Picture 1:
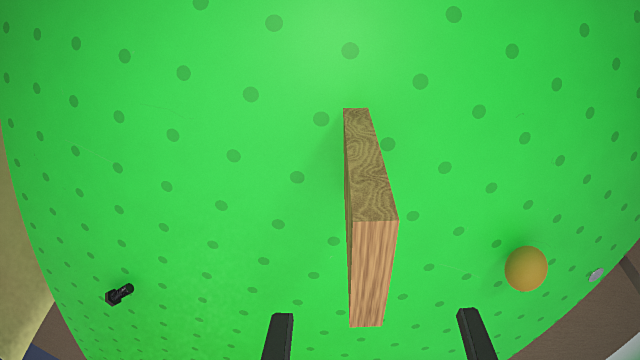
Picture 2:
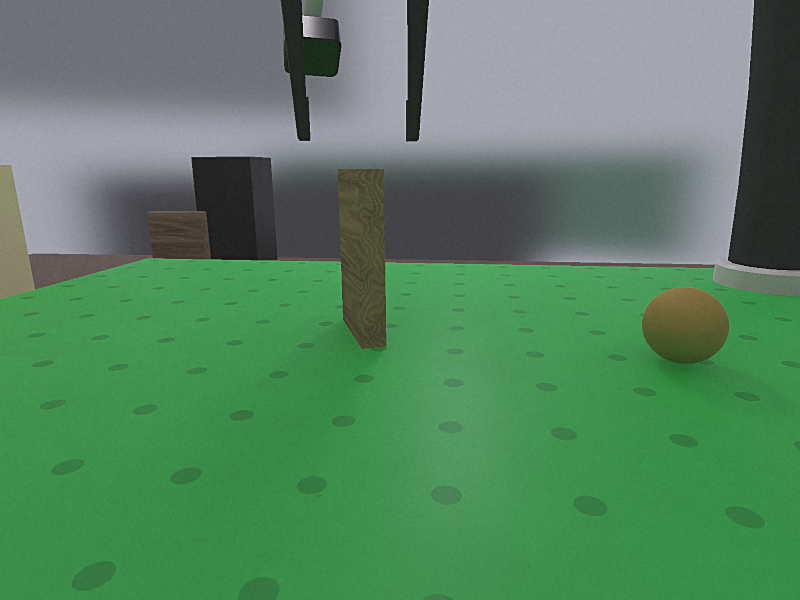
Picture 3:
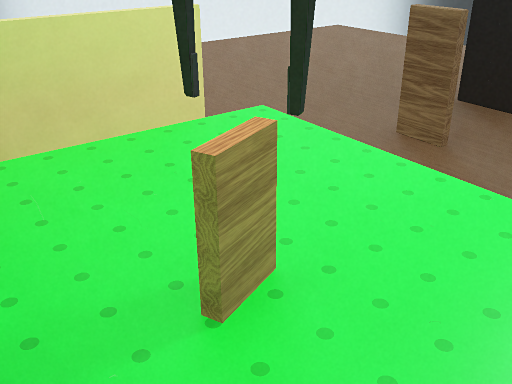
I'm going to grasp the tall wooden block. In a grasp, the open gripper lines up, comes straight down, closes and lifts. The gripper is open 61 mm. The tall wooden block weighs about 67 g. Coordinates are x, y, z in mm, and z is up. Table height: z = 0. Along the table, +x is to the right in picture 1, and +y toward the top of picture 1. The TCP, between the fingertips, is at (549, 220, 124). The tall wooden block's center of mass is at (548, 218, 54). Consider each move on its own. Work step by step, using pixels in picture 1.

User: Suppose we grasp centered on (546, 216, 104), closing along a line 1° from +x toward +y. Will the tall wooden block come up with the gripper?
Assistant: Open fingertips: (289, 279) and (434, 277)
Their height above the table: 104 mm
Way in: clear.
The fingers overlap it by 4 mm from their tips.
Width at the pads: 15 mm
Once gripped, the pads press on it head-on.
Weight: about 67 g
Center of mass: (361, 203), 2 mm horizontally from the middle of where it's gripped
The pads can hold that.
Answer: Yes

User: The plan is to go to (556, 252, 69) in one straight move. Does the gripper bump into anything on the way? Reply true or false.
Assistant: Path of the gripper's tip: (378, 316) to (388, 160)
Height above the table: 124 mm to 69 mm
Nothing is in the way.
Answer: false
